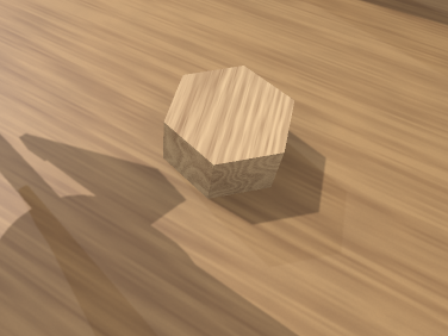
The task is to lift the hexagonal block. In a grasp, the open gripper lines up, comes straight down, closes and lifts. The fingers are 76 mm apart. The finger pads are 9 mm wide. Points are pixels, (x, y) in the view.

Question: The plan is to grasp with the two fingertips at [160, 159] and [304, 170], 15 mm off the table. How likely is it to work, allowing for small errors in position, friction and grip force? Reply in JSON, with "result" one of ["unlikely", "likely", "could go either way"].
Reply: {"result": "could go either way"}
